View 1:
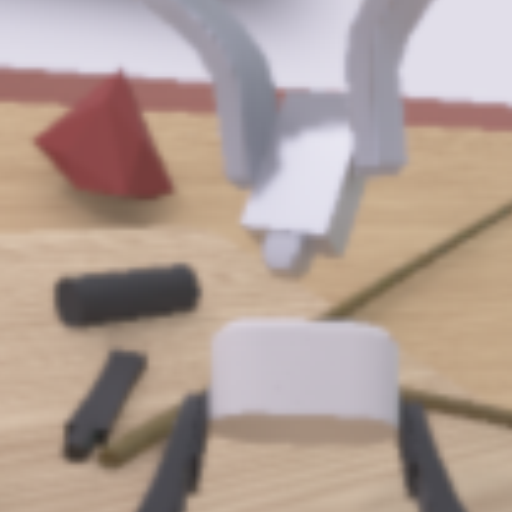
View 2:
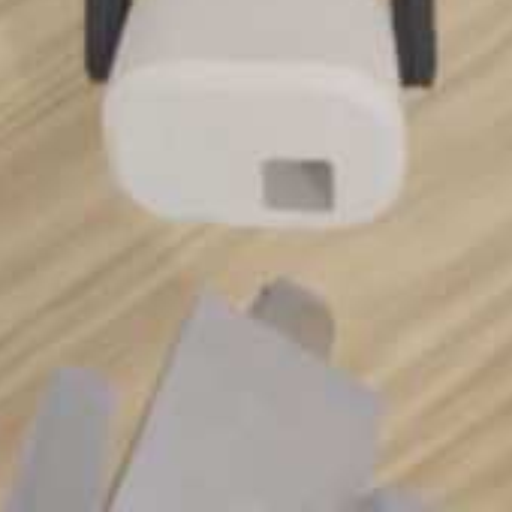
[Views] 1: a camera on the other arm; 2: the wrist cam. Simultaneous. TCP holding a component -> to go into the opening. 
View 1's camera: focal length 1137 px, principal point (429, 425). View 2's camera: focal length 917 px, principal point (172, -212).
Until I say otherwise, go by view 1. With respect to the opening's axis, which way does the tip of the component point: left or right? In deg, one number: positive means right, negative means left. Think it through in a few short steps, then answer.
Tip at (281, 273)
30 mm back along its center line: (330, 125)
If it were straight, that would be at (287, 117)
The difference has a component of 43.3 px right
At about 5.65 px/mm, that's 43.3 / 5.65 = 7.7 mm
Its rear end leans asin(7.7 / 30) = 15° that way, so its tip points left
Answer: -15
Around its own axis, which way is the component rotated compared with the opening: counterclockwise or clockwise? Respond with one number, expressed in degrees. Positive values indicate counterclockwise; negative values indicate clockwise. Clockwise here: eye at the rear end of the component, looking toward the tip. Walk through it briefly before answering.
Across its tip, its midline runs from (269, 272) to (293, 275)
Matched to the opening, that would run from (268, 270) to (294, 277)
So it's rolled about 24° clockwise
Answer: -24
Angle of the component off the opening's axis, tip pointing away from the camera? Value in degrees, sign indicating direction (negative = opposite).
0
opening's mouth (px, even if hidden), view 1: (278, 343)
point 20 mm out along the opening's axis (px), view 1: (282, 234)
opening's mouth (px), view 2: (297, 186)
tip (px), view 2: (294, 301)
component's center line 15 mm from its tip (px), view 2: (239, 478)
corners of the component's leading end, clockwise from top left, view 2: (279, 274), (327, 302), (309, 328), (263, 300)
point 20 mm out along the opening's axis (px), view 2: (293, 385)
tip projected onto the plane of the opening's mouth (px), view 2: (297, 186)
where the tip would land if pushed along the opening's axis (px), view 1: (278, 343)
